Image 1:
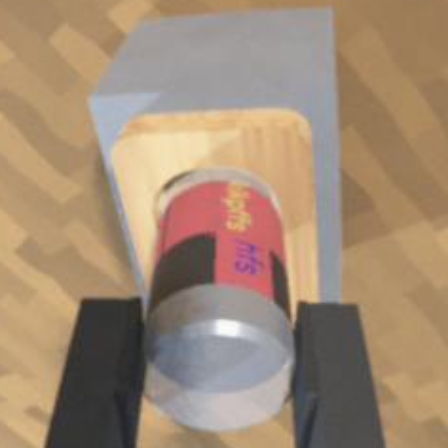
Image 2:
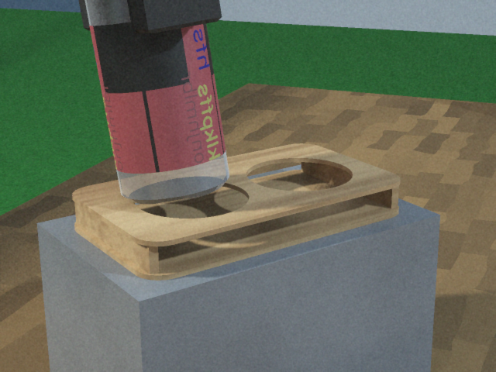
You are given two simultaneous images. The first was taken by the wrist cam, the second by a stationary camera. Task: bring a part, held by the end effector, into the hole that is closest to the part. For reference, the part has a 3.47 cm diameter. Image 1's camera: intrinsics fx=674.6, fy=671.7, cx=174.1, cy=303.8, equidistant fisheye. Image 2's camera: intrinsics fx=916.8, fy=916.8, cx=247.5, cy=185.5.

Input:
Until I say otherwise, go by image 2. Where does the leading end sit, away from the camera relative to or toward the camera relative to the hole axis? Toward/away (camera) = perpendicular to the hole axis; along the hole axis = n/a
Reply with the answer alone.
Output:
away
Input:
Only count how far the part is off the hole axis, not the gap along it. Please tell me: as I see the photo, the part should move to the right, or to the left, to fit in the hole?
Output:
To the right
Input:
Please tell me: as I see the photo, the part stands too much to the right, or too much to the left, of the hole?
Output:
Too much to the left
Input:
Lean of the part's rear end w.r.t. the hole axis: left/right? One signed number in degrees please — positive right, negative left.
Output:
-7
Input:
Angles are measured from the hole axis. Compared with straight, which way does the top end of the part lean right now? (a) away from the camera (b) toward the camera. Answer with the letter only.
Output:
a
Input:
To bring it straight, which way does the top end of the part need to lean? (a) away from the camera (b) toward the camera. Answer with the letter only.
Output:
b
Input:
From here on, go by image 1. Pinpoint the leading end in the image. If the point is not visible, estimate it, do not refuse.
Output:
[221, 214]
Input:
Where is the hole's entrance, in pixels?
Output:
[211, 218]
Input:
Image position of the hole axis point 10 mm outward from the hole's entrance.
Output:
[206, 239]
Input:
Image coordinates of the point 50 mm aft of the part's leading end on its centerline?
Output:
[218, 329]
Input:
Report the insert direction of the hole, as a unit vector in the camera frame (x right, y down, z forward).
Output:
[0.19, -0.70, 0.69]
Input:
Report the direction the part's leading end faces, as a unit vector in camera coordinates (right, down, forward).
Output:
[0.06, -0.65, 0.76]
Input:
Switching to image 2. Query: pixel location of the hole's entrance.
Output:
[191, 198]
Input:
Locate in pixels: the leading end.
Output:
[176, 189]
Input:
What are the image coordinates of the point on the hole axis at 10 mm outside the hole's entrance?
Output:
[191, 168]
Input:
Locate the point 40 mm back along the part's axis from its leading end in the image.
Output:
[154, 64]
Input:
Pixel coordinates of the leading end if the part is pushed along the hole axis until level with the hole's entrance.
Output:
[176, 197]
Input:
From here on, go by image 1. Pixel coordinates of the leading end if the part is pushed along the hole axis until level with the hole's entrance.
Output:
[222, 209]
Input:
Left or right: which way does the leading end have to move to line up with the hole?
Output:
left
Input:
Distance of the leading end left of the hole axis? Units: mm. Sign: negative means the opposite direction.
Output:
-2
